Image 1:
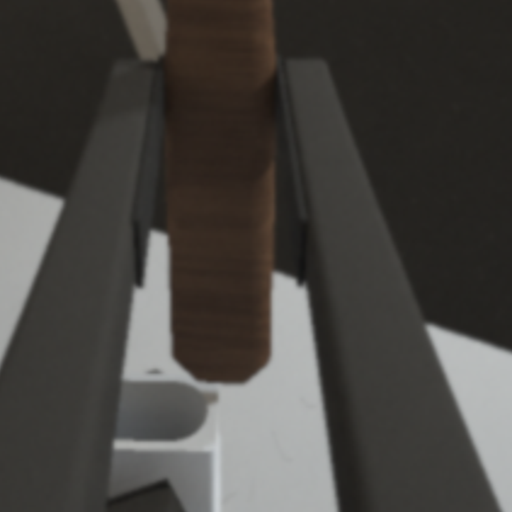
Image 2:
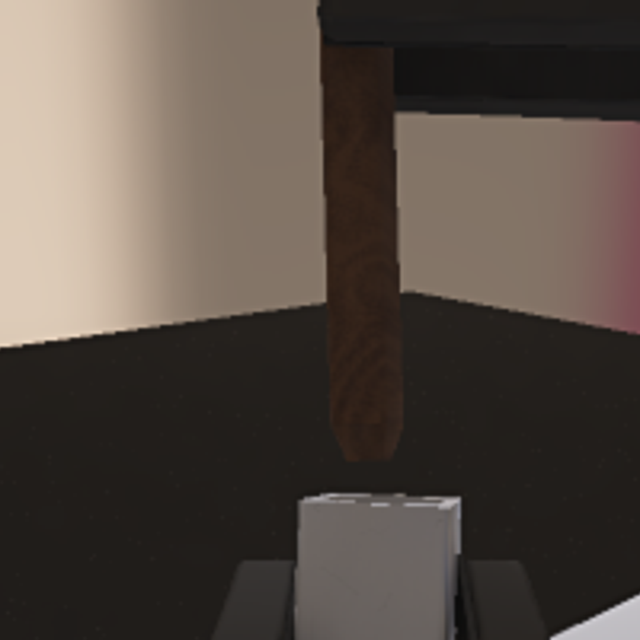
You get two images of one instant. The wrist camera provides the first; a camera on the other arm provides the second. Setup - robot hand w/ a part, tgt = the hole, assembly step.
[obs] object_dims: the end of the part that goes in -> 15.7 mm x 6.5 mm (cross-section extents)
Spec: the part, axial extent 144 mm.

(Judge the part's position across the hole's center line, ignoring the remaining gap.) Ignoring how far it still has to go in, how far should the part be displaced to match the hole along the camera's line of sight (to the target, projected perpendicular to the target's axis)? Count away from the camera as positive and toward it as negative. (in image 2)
-12 mm

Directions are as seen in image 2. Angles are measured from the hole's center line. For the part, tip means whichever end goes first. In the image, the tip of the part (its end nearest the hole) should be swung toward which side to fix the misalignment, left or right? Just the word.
left

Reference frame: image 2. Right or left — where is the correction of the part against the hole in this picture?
Right
